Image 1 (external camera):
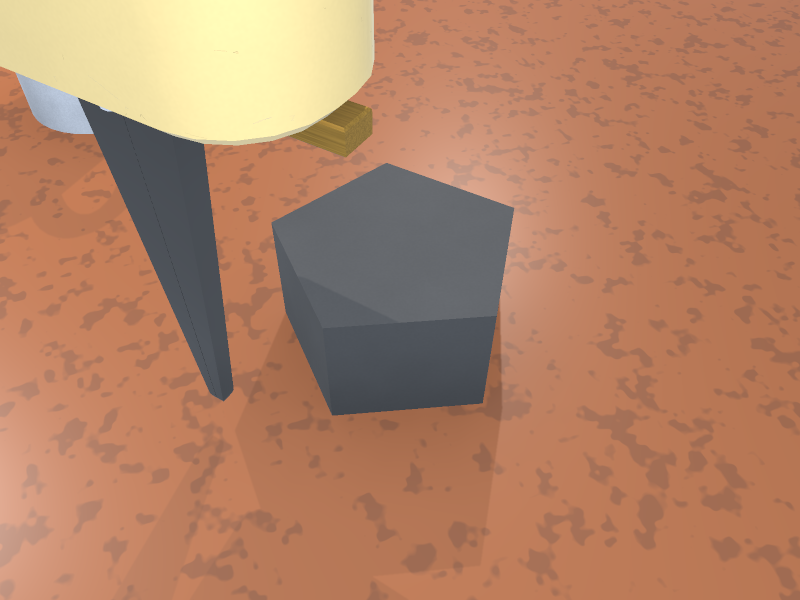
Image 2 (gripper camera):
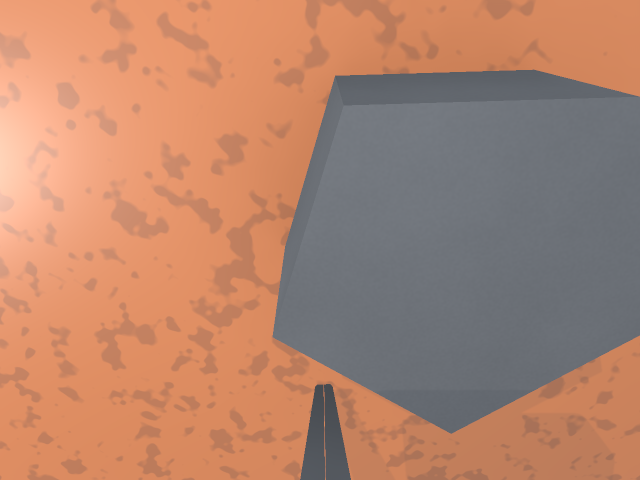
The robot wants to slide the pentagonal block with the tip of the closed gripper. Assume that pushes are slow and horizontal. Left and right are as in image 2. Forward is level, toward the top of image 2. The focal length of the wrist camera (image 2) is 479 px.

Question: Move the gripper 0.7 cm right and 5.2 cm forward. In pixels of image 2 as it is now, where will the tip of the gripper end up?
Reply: [349, 242]

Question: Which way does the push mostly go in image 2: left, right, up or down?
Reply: up

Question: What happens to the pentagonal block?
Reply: It slides, and turns clockwise by about 15° (seen from above).

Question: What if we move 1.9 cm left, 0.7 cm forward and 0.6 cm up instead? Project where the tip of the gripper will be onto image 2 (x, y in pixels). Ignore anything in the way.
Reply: [260, 384]

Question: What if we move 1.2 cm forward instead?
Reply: [324, 358]

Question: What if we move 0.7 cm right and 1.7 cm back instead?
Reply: [344, 428]
